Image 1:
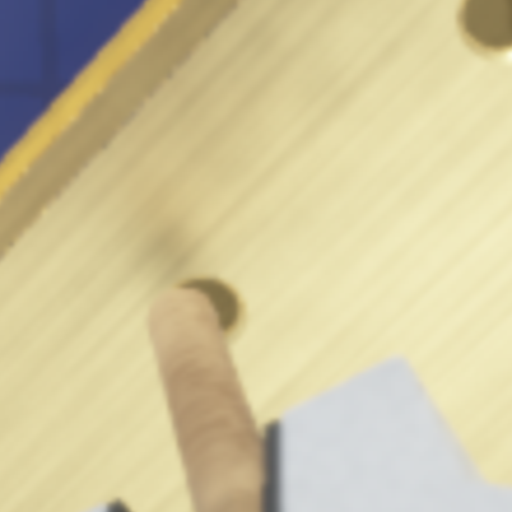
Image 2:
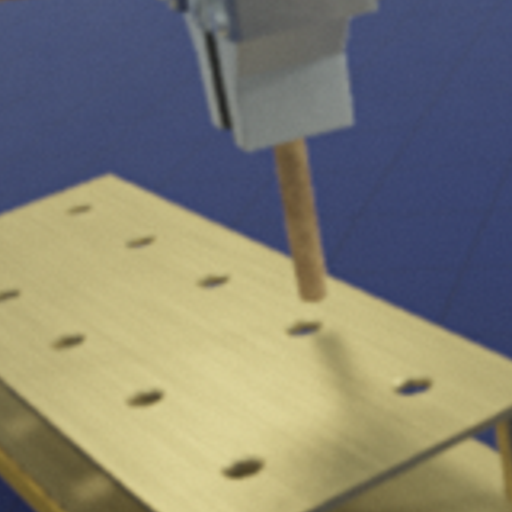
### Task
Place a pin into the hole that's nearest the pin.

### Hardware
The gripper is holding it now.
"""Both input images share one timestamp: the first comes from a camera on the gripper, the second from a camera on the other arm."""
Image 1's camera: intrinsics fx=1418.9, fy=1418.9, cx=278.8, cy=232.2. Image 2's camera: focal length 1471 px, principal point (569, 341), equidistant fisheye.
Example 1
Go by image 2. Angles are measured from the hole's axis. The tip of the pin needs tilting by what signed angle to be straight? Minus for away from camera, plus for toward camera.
+8.9°

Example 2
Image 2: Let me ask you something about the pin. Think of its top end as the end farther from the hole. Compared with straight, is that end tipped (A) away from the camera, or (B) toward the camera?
B

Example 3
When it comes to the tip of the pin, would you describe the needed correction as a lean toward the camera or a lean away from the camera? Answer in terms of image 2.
Toward

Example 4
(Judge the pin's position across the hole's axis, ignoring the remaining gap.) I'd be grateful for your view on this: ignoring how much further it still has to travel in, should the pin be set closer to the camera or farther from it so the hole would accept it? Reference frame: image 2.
closer

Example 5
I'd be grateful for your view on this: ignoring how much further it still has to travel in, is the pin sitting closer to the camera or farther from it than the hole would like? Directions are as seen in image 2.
farther

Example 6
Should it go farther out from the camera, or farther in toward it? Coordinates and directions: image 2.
Farther in toward the camera, 0.7 mm.

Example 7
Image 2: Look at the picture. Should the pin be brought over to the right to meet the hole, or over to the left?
left

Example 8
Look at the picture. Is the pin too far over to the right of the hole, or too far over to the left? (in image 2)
right
